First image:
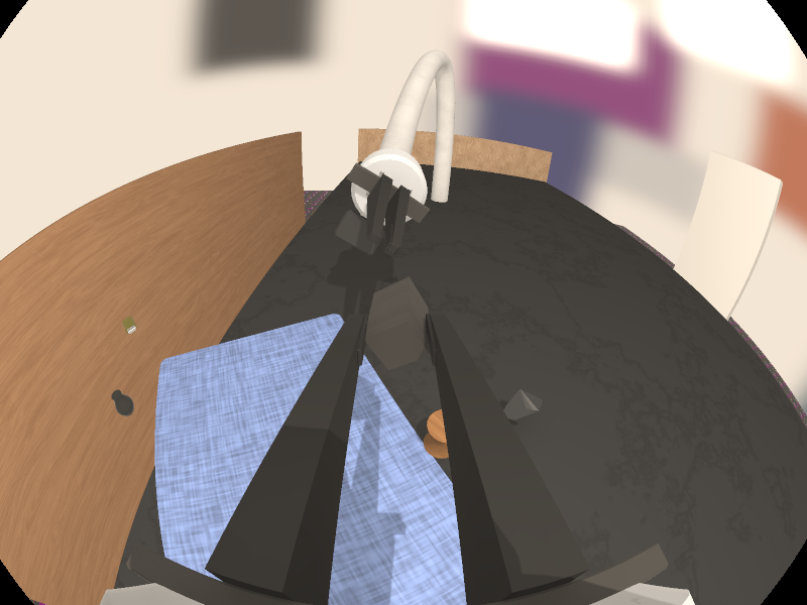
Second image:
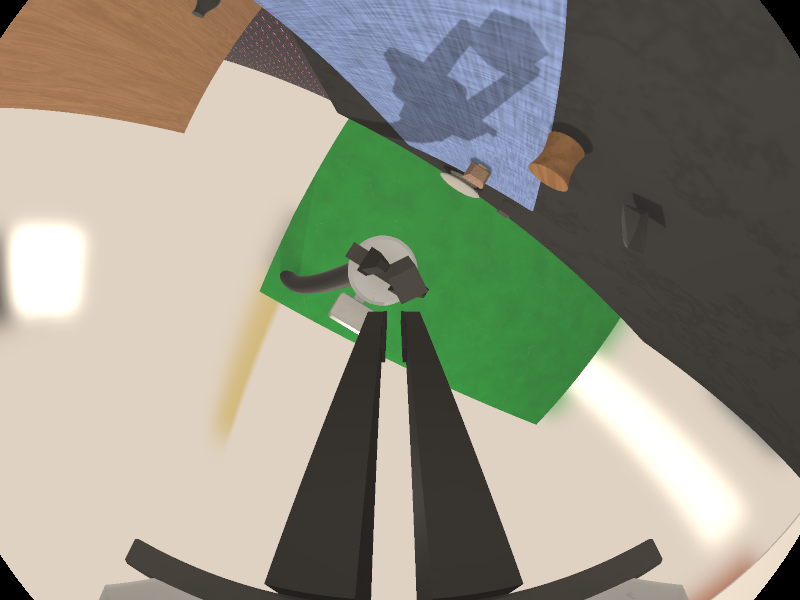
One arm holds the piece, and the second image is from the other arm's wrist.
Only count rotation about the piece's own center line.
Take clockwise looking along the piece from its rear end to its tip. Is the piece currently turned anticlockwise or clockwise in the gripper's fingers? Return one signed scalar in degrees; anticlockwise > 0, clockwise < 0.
30
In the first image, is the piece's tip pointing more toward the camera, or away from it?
Away
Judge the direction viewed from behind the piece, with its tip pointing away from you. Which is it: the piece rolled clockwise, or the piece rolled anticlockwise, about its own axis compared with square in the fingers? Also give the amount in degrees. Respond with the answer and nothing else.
Anticlockwise, 30 degrees
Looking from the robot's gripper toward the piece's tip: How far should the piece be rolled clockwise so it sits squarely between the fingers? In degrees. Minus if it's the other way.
30
